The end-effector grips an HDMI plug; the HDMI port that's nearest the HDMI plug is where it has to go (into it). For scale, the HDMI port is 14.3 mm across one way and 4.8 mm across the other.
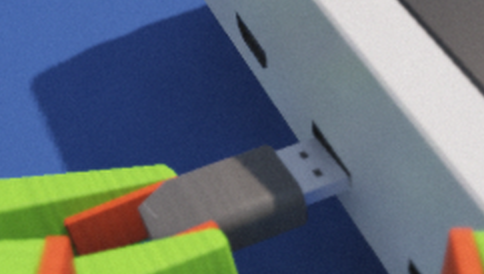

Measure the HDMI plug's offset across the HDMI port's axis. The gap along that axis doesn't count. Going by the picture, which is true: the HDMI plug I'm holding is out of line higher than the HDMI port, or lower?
lower
